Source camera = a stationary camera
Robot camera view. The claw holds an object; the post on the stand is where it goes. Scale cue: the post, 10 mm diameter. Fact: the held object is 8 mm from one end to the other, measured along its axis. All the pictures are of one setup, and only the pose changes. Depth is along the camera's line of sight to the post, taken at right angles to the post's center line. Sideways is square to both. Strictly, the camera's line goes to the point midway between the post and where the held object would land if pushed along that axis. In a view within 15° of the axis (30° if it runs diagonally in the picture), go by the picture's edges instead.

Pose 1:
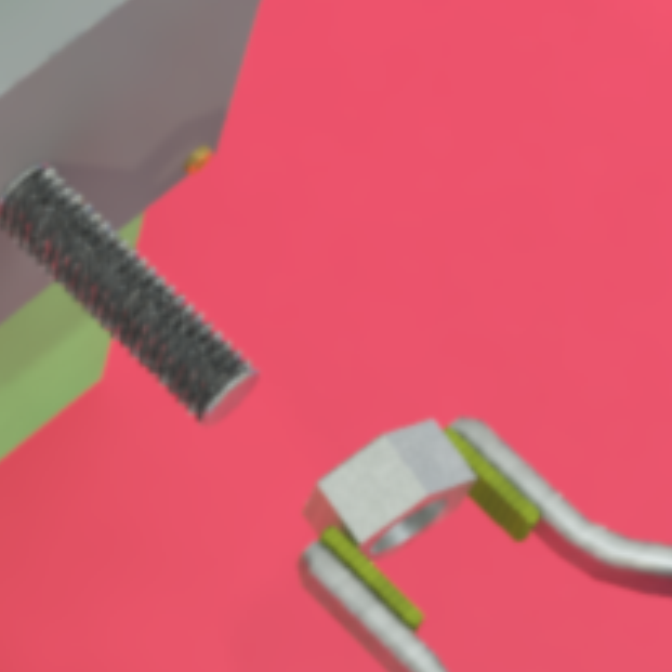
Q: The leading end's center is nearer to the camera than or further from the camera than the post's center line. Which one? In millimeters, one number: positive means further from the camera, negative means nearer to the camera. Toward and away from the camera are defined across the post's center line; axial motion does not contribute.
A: -8.8
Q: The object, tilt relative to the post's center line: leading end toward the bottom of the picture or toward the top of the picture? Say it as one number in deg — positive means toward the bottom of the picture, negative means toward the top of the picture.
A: -10
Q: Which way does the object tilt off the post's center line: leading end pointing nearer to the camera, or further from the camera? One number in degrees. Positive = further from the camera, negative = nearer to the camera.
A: 3
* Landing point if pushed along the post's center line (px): [253, 356]

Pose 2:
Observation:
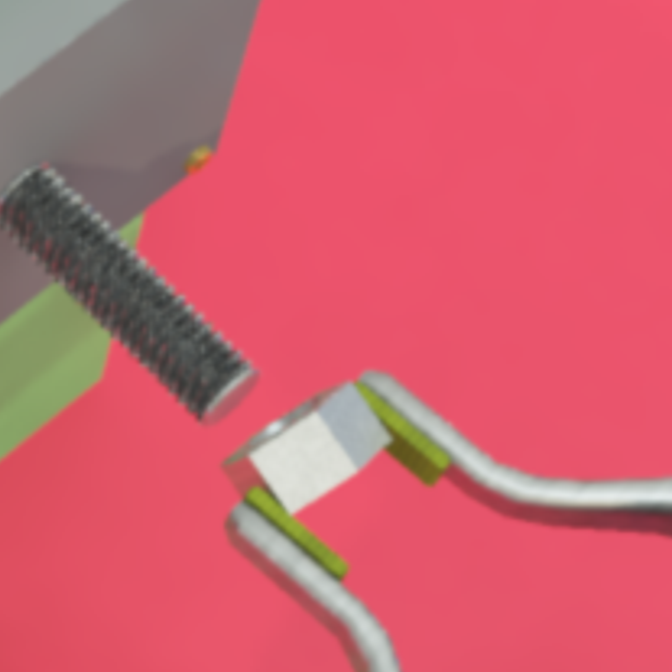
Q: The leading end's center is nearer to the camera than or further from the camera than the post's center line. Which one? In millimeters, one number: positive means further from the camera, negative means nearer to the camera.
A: 1.0
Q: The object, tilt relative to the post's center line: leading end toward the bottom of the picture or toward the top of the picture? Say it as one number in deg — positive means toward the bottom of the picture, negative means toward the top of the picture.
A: -11
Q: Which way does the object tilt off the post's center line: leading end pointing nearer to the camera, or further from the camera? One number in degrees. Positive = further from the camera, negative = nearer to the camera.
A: -17
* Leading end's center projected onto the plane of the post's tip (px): [248, 387]

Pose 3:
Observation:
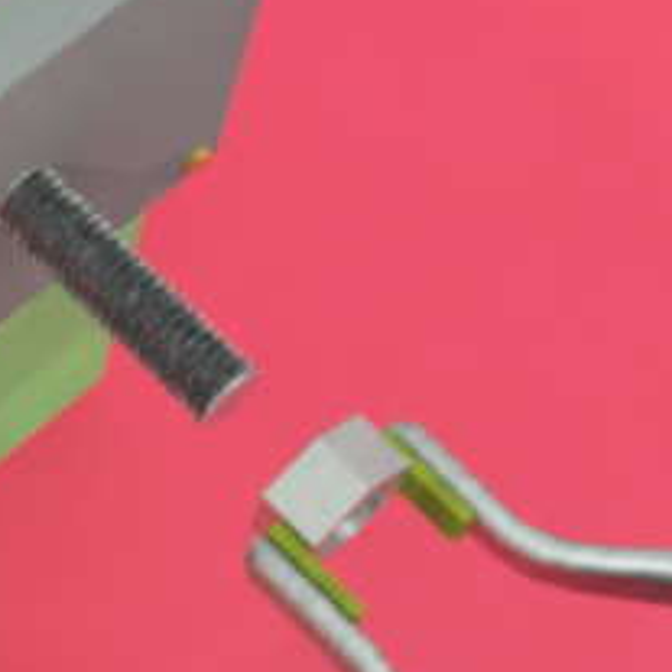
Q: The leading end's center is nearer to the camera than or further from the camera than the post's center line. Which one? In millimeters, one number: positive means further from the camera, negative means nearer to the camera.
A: 0.0
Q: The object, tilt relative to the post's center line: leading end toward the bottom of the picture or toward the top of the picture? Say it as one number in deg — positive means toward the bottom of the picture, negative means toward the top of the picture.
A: 0
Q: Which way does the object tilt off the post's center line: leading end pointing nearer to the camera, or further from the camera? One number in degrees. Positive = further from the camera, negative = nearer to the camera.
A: 0
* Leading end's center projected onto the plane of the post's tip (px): [232, 400]

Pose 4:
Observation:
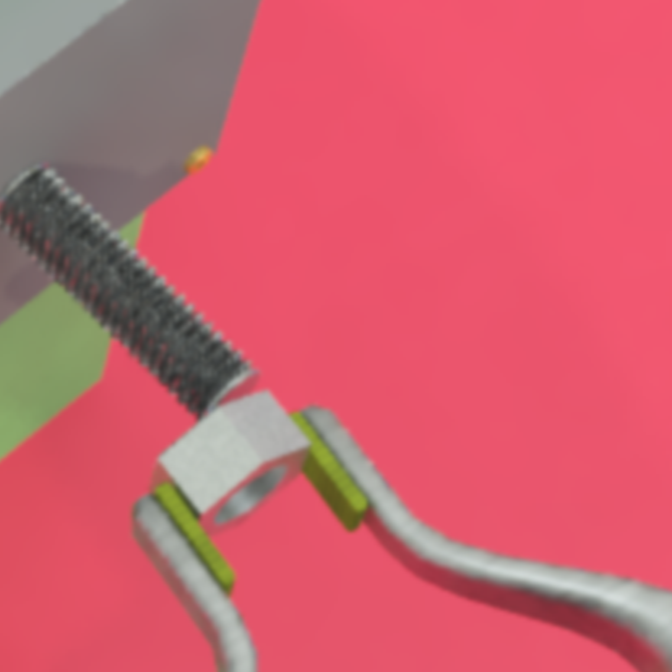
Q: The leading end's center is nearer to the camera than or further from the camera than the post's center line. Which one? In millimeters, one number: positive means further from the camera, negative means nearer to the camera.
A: -2.4
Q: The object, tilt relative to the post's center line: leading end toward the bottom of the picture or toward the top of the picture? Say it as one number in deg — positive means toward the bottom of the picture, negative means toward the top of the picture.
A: -7
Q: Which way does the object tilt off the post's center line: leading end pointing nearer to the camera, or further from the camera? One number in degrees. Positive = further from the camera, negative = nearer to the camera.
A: 3
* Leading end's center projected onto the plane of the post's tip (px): [197, 429]

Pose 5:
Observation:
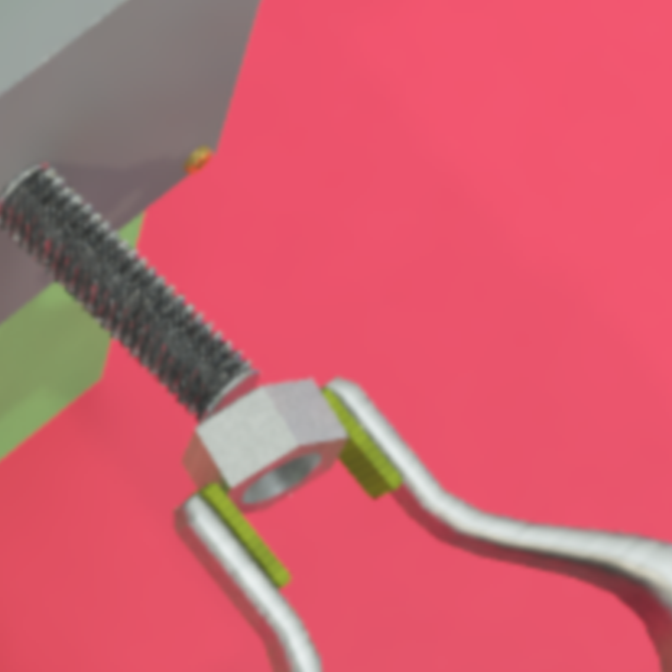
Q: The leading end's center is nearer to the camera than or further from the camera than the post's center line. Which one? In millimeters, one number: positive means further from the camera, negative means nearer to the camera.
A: 1.3
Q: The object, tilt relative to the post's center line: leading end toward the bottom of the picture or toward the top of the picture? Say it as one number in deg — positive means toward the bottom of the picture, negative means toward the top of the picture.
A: -14
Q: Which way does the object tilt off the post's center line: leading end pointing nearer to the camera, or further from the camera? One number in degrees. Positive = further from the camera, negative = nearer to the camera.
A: 5
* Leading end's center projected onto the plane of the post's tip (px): [231, 404]

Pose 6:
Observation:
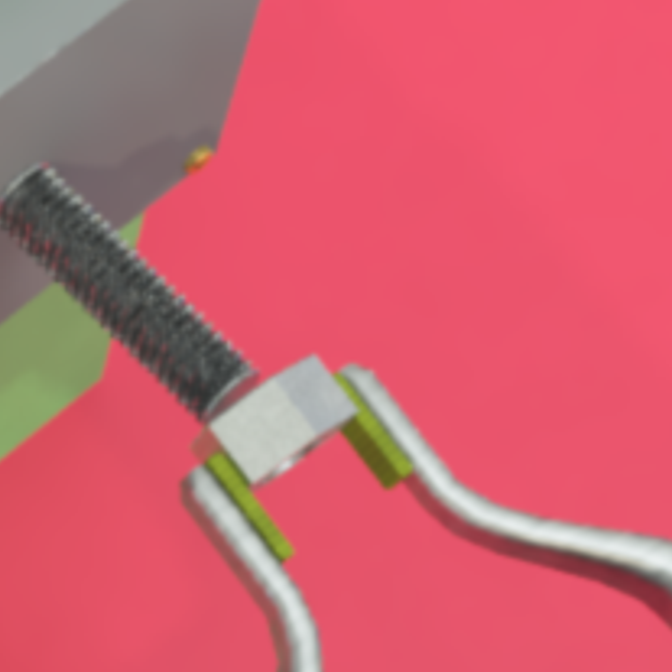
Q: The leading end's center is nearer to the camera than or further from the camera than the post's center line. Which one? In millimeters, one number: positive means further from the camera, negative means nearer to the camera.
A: -3.2
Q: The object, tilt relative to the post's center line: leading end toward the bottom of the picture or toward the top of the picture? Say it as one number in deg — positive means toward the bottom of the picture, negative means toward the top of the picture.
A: -8
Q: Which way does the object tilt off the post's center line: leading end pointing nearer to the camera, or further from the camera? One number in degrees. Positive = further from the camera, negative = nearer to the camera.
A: -6
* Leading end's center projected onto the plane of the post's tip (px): [237, 387]

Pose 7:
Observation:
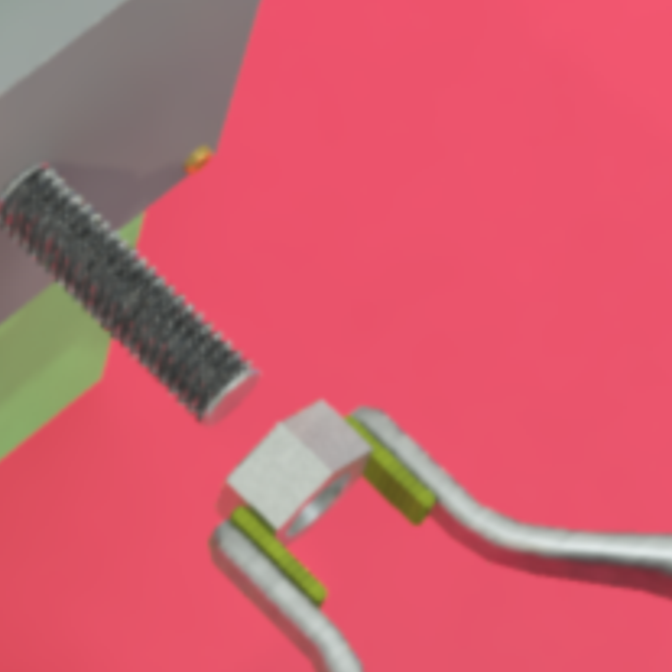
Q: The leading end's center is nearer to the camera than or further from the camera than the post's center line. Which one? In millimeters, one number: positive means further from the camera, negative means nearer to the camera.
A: 3.9
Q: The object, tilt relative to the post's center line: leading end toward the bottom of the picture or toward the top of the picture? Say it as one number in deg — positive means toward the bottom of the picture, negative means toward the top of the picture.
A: 0
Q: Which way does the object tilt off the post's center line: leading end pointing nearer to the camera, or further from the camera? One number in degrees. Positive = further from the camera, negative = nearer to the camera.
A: 0
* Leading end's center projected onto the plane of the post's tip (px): [227, 415]

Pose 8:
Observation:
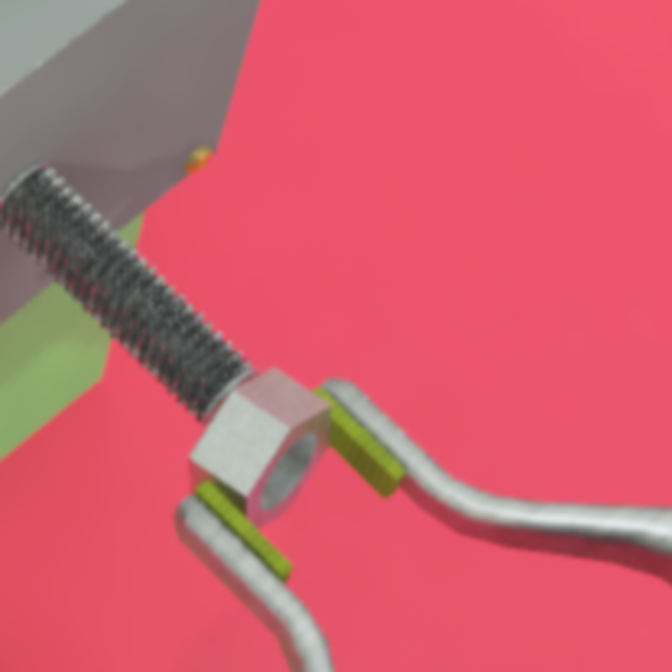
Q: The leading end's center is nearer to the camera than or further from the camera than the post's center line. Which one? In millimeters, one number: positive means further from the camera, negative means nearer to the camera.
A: -0.3
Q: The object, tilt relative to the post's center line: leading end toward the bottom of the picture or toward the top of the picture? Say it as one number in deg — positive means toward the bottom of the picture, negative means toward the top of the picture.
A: 10
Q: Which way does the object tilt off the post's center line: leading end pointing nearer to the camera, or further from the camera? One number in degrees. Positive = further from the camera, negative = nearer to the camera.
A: 7
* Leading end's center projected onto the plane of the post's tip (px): [215, 417]
